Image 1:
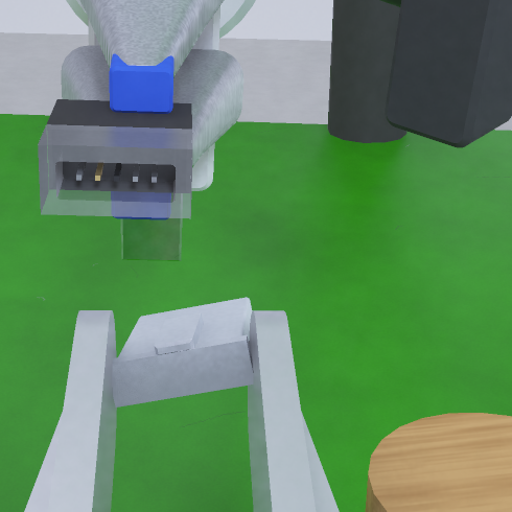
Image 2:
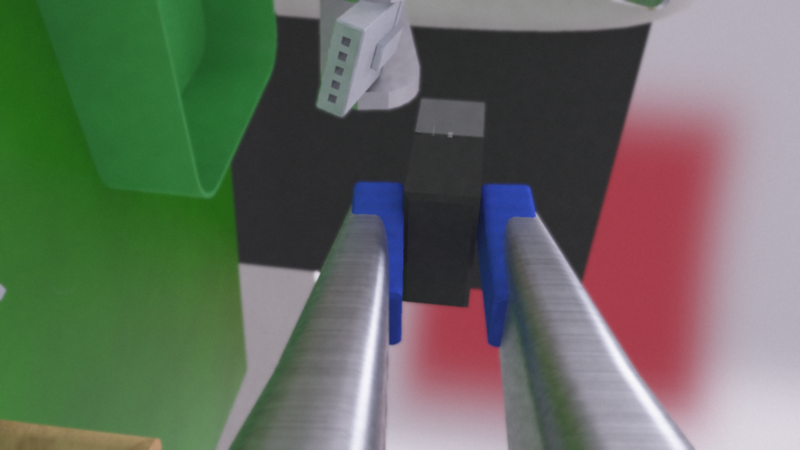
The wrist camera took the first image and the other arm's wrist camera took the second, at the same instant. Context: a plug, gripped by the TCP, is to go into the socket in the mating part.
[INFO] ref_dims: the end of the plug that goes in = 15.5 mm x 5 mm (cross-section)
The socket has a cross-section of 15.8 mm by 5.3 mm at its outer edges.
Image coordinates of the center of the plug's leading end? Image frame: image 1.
[197, 323]
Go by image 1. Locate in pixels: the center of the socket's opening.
[115, 182]
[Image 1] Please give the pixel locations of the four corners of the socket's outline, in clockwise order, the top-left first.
[55, 161], [175, 164], [175, 202], [56, 199]
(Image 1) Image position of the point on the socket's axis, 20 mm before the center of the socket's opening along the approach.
[105, 238]
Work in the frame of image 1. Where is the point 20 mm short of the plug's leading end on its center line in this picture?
[181, 370]
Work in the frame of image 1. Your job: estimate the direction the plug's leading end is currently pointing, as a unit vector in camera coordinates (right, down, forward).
[0.08, -0.30, 0.95]
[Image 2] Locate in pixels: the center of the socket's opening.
[449, 155]
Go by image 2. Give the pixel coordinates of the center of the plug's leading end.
[338, 70]
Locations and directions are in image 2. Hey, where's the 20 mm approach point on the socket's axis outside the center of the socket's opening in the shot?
[456, 93]
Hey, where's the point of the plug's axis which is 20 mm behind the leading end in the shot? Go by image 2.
[378, 32]
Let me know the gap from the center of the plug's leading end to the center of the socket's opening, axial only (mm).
4.5 mm
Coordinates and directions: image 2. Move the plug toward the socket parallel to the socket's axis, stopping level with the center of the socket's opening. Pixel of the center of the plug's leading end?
[333, 84]
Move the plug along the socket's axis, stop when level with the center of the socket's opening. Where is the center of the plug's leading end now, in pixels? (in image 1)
[197, 309]
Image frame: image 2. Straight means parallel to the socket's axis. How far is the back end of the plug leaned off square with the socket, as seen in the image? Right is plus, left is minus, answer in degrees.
11°
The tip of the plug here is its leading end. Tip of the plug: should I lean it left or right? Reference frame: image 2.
Right.
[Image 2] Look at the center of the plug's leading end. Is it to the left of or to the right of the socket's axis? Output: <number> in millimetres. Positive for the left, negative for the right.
20.2
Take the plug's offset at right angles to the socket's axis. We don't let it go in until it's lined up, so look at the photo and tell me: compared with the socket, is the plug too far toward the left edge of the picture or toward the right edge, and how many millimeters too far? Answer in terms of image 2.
Toward the left edge, 20.2 mm
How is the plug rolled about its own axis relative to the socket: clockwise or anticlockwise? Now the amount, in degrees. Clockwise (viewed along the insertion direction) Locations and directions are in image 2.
anticlockwise, 14 degrees
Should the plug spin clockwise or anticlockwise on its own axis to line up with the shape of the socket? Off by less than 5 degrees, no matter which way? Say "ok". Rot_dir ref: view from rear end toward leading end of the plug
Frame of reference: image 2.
clockwise
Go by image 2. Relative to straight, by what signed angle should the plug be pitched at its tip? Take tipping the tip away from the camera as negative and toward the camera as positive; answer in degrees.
-5°
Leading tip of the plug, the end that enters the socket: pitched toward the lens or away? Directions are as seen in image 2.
Toward the lens
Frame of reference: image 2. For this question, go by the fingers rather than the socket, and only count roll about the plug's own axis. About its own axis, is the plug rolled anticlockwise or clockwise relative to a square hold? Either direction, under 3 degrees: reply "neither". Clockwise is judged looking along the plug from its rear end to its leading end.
anticlockwise
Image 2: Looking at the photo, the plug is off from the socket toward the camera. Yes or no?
Yes
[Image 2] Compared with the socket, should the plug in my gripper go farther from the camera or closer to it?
It should go farther from the camera.
